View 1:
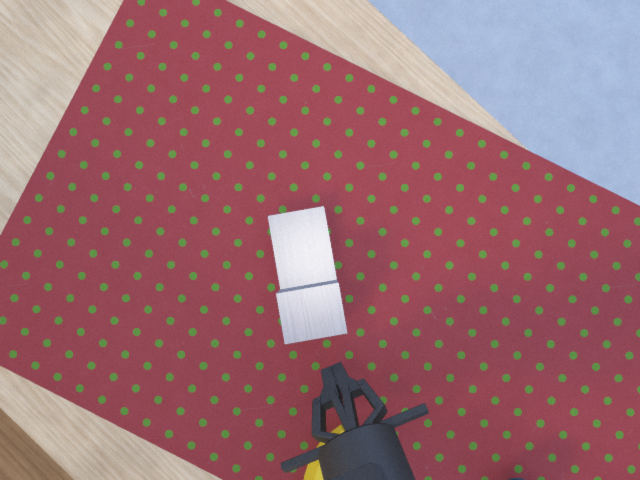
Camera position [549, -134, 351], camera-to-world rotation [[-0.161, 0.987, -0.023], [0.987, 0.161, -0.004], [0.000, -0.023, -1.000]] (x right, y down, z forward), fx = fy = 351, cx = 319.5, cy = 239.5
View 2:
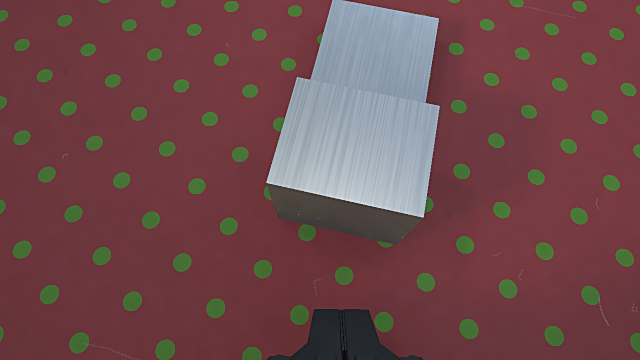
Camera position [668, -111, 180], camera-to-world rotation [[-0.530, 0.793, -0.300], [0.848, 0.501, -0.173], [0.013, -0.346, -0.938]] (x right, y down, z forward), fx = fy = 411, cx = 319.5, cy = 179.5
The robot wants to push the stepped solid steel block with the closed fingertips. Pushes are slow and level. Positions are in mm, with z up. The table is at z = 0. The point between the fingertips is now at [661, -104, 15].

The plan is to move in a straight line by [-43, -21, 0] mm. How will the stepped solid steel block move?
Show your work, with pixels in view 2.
The push goes from [340, 325] to [350, 205].
In view 2, it goes mostly up.
The center of mass is at [358, 132].
The push's line passes through the center of mass.
Pushing up, through the center of mass, slides it with almost no turn.
Answer: It slides along with almost no turn.
